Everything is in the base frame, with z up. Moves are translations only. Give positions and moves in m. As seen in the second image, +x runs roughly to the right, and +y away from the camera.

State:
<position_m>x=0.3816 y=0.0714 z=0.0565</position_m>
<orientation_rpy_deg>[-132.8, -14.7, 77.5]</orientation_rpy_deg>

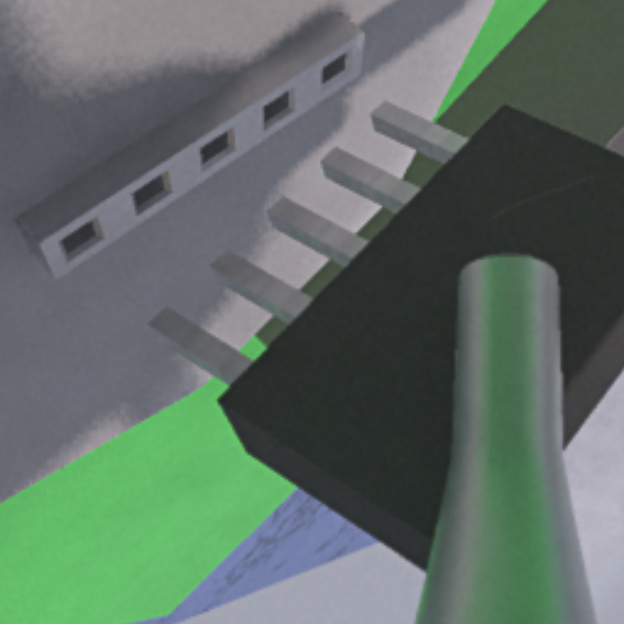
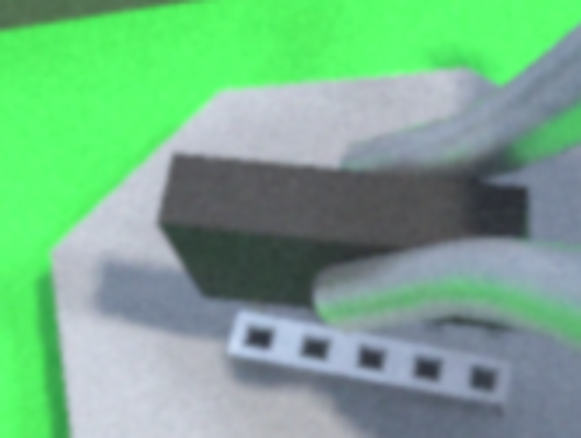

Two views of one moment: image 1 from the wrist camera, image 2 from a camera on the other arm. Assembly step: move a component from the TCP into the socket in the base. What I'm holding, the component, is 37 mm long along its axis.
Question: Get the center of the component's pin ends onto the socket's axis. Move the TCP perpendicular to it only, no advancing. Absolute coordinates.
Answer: x=0.3814 y=0.0715 z=0.0565
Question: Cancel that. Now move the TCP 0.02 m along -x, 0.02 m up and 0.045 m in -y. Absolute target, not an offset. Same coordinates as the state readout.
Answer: x=0.3616 y=0.0264 z=0.0765
